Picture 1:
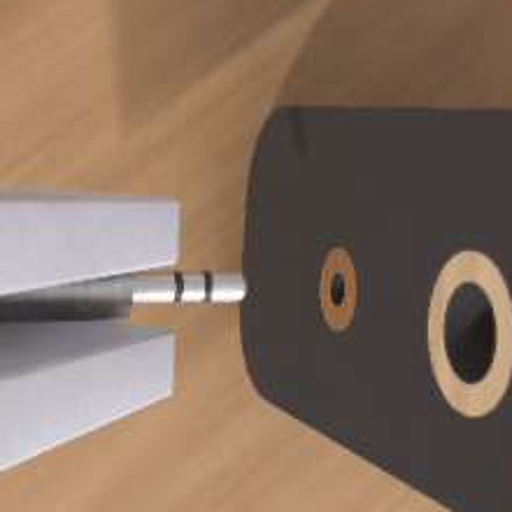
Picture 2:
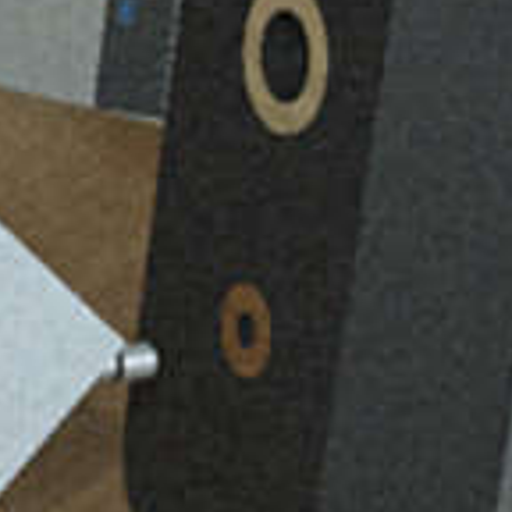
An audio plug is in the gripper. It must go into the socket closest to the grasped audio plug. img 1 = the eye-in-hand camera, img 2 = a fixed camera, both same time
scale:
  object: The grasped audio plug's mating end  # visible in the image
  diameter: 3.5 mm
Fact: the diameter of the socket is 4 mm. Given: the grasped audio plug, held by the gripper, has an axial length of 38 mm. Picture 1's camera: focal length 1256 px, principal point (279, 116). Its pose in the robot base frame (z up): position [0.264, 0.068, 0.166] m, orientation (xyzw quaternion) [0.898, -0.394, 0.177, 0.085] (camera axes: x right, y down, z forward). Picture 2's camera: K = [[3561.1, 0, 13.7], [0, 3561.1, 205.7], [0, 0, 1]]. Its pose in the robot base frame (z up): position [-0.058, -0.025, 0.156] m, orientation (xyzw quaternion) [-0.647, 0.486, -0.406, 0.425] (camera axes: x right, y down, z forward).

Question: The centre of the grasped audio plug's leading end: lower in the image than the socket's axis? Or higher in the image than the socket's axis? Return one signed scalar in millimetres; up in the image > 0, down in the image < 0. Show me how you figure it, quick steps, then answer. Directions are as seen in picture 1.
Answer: Tip at (243, 285), socket at (337, 289)
Gap along the axis ≈ 11.1 mm
Pushed straight in, it lands at (329, 286)
Its miss has a component of 2.4 px up in the image
Scale that way ≈ 8.49 px/mm
Offset = 2.4 / 8.49 = 0.3 mm
Answer: 0.3

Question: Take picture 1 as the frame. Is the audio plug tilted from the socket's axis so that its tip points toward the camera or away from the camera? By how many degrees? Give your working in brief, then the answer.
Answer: If it were straight, the audio plug would be seen about 69° from end-on
It's seen about 71° from end-on
Its tail end leans 71 - 69 = 2° away from the camera, so its tip points toward the camera
Answer: 2° toward

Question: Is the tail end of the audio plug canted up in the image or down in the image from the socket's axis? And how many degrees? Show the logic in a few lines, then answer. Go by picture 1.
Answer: Tip at (243, 285)
20 mm back along its center line: (72, 288)
If it were straight, that would be at (74, 282)
The difference has a component of 5.9 px down in the image
At about 9.13 px/mm, that's 5.9 / 9.13 = 0.6 mm
Its tail end leans asin(0.6 / 20) = 2° that way, so its tip points up in the image
Answer: 2° down

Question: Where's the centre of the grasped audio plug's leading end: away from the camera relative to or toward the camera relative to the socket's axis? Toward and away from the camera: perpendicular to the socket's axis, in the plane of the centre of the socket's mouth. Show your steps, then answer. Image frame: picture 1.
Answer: Picture 1: tip at (243, 285), socket at (337, 289)
Picture 2: tip at (150, 359), socket at (246, 330)
Let g be the gap along the axis, d the offset away from picture 1's camera, and s the offset downward in picture 1
s ≈ -0.3 mm
In picture 1 it looks 11.0 mm out along the axis: 0.9 g + 0.43 d = 11.0
In picture 2 it looks 2.3 mm across the axis (down is positive): 0.96 d + 0.27 s = 2.3
Solving: g = 11.0 mm, d = 2.5 mm
Answer: away
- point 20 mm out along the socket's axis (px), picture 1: (176, 286)
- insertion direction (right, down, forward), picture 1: [0.92, 0.07, 0.38]
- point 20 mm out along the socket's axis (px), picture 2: (76, 342)
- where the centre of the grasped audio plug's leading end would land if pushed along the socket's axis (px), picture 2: (243, 352)

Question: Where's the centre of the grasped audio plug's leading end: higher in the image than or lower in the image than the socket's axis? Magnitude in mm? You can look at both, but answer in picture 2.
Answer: 2.3 mm lower
